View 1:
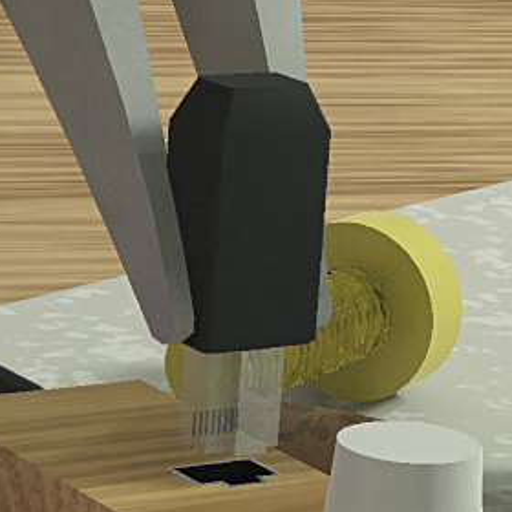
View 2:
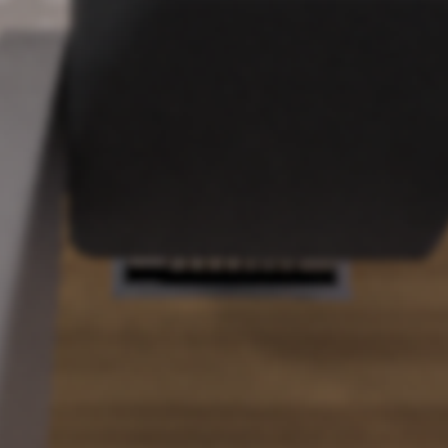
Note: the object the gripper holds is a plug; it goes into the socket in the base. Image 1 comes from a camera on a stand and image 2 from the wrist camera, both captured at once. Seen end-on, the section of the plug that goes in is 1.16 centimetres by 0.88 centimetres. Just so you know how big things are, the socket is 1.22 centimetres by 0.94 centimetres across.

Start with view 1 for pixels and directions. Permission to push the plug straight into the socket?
Yes. It's lined up and straight, so guide it straight in.
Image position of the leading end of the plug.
(228, 444)
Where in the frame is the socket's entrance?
(225, 471)
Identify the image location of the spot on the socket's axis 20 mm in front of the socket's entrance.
(234, 328)
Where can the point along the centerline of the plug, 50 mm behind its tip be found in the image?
(253, 80)
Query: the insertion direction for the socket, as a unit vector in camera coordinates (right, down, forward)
[-0.06, 0.97, 0.25]
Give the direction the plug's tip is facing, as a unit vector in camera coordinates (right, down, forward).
[-0.07, 0.97, 0.25]
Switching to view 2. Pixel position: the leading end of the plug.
(232, 208)
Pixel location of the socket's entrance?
(231, 224)
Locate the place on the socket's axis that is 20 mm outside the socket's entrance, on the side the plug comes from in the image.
(257, 130)
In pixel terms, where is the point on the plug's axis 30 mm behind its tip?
(276, 47)
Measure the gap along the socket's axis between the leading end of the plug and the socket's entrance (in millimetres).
4 mm
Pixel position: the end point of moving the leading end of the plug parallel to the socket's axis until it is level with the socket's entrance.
(227, 224)
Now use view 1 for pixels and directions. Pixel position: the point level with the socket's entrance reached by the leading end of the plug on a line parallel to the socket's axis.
(226, 471)
